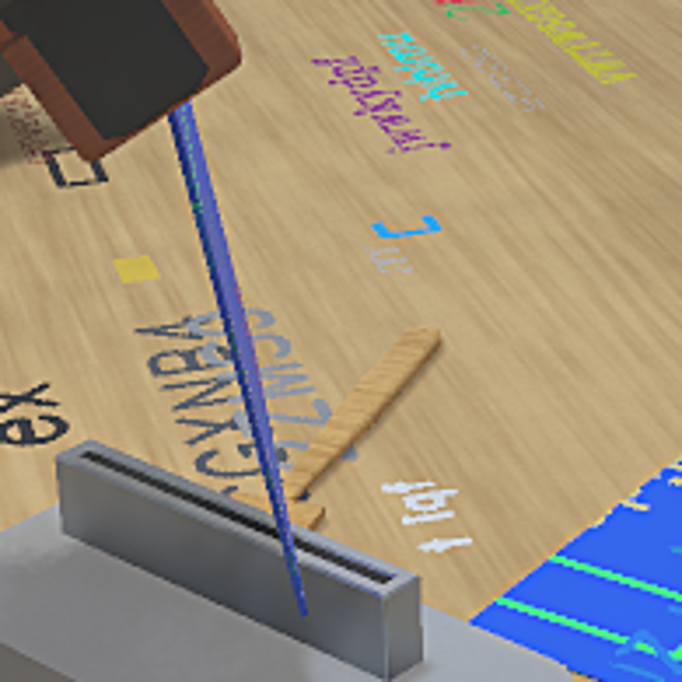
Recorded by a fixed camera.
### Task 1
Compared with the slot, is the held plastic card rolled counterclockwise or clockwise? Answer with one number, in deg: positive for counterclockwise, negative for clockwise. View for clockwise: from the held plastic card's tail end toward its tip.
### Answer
-40
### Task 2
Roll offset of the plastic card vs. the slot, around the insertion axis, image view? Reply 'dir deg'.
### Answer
cw 40
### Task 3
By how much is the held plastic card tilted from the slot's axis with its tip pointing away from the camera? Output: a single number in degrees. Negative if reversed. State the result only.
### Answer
11
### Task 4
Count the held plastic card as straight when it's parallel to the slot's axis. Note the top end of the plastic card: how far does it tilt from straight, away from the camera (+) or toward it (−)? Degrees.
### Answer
-11°
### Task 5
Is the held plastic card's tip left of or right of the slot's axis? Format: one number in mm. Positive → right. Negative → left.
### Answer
6.5
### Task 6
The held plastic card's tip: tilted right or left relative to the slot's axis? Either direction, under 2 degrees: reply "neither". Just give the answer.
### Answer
right
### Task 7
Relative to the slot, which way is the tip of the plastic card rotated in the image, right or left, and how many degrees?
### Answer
Right, 9 degrees
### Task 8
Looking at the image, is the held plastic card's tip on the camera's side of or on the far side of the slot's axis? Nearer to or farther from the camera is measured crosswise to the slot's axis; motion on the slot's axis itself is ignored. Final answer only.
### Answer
camera's side
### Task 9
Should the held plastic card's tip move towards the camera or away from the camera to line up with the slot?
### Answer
away
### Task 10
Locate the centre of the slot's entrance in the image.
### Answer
(227, 511)
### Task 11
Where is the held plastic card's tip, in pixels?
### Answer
(276, 476)
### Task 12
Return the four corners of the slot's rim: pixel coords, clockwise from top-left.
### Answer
(79, 454), (90, 448), (391, 575), (380, 581)
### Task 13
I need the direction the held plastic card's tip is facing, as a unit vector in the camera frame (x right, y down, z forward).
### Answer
[0.21, 0.80, 0.57]
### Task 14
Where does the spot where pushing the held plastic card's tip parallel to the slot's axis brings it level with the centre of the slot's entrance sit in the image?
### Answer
(279, 529)
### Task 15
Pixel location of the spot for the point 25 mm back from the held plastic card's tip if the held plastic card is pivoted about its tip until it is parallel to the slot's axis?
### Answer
(265, 291)
